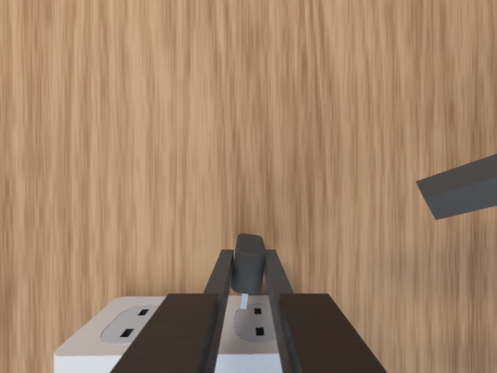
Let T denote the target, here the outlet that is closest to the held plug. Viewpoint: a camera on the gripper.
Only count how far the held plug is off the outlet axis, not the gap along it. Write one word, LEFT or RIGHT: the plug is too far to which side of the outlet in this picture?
LEFT
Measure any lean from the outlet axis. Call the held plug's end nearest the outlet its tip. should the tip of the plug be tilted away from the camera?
no
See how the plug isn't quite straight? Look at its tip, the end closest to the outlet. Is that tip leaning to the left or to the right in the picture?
Left
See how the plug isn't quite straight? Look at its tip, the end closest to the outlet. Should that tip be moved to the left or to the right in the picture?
Right
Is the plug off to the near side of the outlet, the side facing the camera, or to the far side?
far
